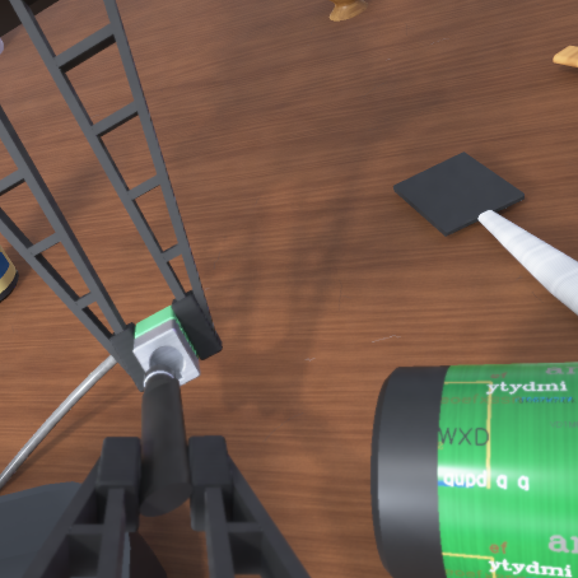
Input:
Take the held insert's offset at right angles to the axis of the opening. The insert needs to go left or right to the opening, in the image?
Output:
Right

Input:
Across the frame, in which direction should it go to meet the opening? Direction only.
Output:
right

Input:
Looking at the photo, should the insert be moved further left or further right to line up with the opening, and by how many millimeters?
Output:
Further right, 1.8 mm

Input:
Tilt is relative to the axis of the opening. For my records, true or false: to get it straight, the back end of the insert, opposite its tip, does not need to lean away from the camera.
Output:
False

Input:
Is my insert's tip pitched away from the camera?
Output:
Yes.
